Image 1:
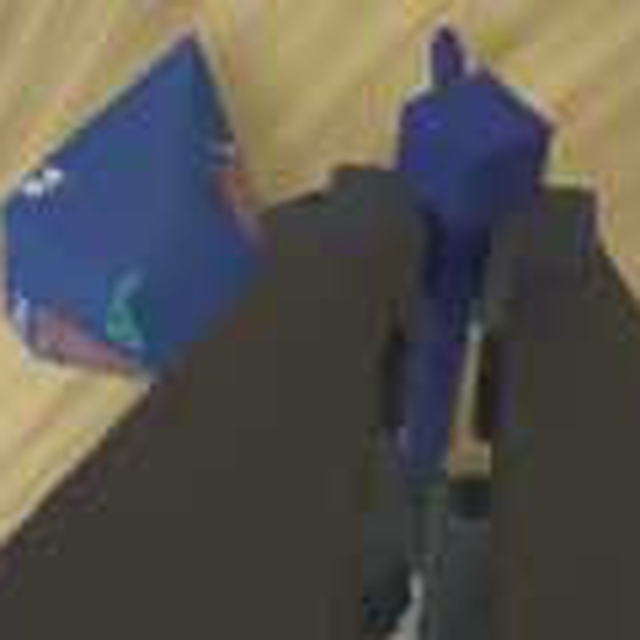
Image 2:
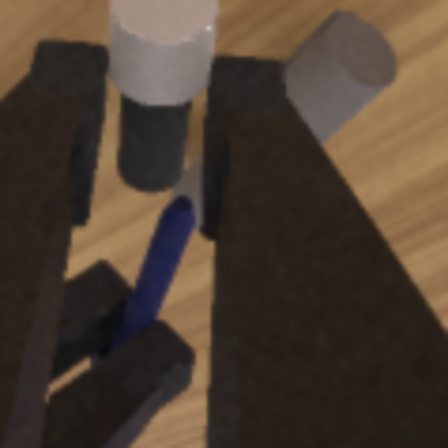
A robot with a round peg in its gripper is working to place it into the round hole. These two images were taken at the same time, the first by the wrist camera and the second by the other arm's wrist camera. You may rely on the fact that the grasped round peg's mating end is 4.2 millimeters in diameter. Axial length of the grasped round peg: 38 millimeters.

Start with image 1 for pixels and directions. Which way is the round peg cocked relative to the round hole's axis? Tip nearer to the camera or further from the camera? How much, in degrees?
11° further
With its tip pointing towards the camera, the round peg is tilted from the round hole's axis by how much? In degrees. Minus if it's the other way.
-11
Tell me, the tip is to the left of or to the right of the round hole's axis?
left
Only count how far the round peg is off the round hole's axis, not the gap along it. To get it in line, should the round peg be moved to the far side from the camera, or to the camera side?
To the camera side, 0.9 mm.
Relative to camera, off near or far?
Far
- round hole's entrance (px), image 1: (476,498)
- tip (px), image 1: (421,463)
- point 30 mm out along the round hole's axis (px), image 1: (517,190)
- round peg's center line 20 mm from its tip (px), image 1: (449,298)
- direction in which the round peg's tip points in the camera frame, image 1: [-0.07, 0.70, 0.71]
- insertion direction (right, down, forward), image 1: [-0.06, 0.83, 0.56]
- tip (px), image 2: (183,203)
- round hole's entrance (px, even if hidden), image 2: (149,168)
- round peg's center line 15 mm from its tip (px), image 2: (153,282)
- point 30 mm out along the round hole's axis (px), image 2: (136,305)
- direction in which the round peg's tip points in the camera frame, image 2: [0.19, -0.72, -0.67]
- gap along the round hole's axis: 2.3 mm
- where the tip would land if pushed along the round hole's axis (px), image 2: (185,191)
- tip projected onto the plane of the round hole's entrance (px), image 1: (419,483)
